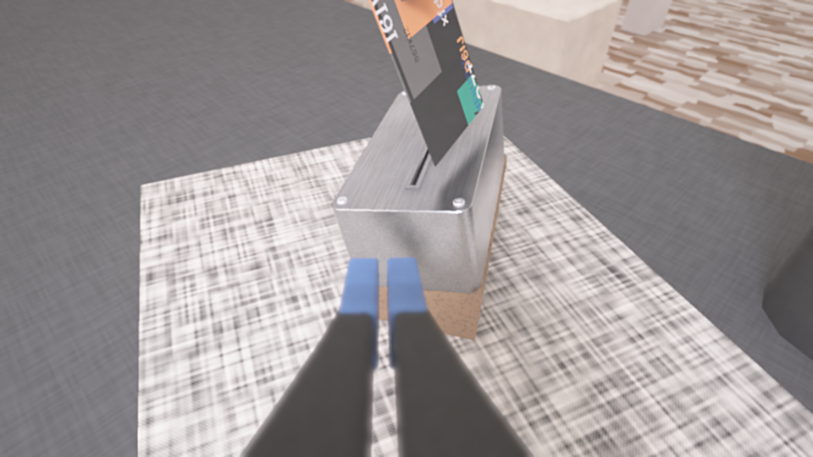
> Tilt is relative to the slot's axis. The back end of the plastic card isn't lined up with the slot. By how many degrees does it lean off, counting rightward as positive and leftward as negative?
-11°
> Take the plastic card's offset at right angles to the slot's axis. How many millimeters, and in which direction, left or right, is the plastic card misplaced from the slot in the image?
17 mm, right
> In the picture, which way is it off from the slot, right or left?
right
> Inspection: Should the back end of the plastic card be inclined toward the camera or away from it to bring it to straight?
The back end should be inclined 4° toward the camera.
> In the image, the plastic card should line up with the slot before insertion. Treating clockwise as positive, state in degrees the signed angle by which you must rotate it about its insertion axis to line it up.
-16°
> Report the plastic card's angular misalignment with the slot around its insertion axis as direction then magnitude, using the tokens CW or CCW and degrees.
CW 16
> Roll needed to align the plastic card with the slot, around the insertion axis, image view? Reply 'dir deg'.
ccw 16
